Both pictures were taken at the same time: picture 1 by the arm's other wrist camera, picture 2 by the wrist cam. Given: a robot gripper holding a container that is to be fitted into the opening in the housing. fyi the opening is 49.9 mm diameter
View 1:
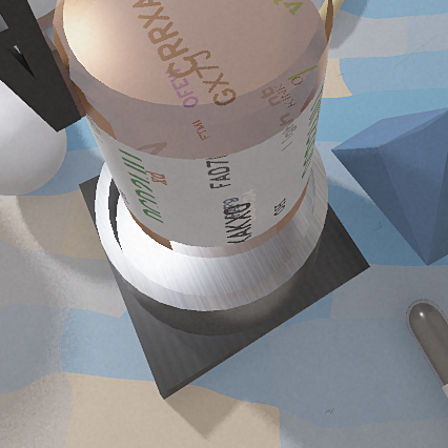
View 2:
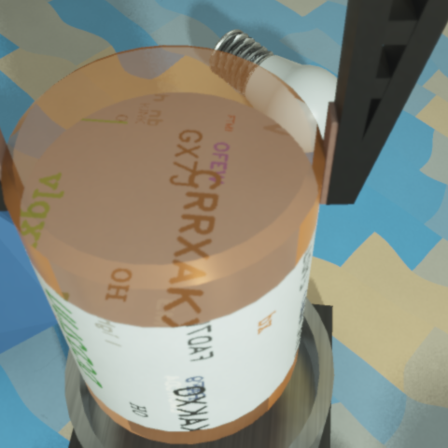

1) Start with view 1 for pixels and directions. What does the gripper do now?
It's lined up and straight, so push it straight in.
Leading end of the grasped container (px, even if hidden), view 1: [215, 165]
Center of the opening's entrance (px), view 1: [212, 187]
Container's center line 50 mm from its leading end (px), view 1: [197, 26]
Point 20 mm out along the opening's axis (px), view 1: [206, 147]
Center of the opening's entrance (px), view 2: [200, 362]
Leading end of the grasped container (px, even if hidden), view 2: [190, 338]
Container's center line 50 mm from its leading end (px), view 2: [168, 174]
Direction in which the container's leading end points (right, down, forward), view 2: [0.00, 0.62, 0.78]
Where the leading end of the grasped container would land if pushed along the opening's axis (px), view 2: [193, 360]
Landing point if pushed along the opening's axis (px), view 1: [218, 185]
